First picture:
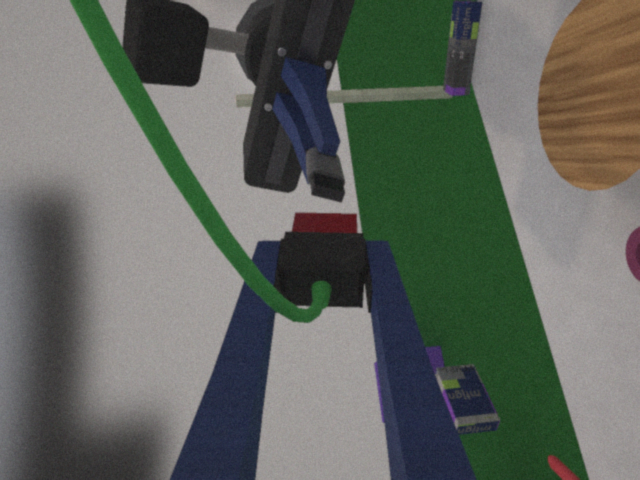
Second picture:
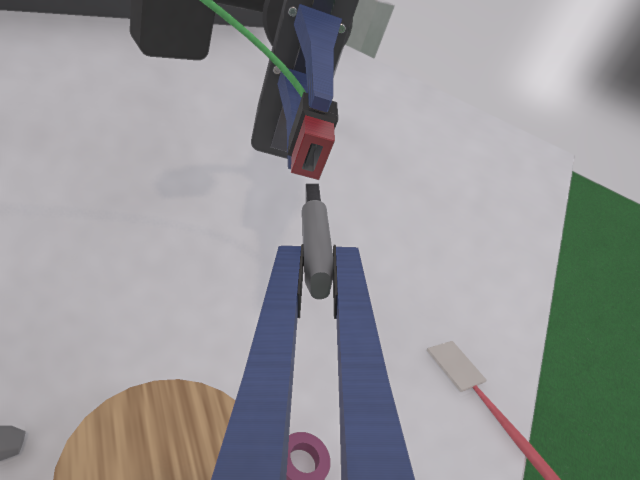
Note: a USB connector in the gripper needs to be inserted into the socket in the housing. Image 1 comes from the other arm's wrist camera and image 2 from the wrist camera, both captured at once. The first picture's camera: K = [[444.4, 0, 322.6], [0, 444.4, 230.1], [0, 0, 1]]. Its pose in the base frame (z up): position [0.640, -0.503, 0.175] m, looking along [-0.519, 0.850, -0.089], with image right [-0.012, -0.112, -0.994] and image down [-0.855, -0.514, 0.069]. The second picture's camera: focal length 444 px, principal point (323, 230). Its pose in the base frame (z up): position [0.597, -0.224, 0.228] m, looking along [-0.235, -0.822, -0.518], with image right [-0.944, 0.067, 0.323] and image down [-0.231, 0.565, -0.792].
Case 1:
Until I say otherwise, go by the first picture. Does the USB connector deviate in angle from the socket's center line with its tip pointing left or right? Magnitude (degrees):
6° right
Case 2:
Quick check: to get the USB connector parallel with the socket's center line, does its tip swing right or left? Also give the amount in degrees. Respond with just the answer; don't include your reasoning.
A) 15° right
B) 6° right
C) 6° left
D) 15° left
C
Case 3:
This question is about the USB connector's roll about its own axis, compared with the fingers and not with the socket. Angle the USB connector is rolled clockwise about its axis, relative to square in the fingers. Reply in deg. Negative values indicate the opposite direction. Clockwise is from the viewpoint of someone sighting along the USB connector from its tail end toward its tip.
0
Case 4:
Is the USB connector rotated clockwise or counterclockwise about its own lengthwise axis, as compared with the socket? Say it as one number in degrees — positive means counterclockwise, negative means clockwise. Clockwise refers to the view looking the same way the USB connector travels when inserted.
17
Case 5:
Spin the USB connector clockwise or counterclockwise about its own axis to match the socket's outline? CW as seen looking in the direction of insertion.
clockwise
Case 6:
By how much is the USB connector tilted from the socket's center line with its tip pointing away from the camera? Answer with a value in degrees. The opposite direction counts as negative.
-2
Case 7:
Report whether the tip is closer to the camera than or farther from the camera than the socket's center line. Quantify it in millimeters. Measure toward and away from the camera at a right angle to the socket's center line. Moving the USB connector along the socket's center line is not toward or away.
0.0 mm
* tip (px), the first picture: (328, 193)
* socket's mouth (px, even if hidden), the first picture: (325, 228)
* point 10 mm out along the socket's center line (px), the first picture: (326, 213)
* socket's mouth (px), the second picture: (312, 157)
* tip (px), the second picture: (312, 198)
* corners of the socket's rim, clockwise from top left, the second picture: (311, 142), (323, 146), (313, 172), (301, 168)
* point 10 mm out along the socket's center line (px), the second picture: (312, 173)
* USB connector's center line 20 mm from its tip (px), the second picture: (315, 234)
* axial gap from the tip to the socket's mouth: 24.7 mm
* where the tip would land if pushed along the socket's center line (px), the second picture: (312, 157)
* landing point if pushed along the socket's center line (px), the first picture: (325, 228)
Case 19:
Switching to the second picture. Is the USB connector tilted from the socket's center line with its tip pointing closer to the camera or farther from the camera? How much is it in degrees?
5° farther
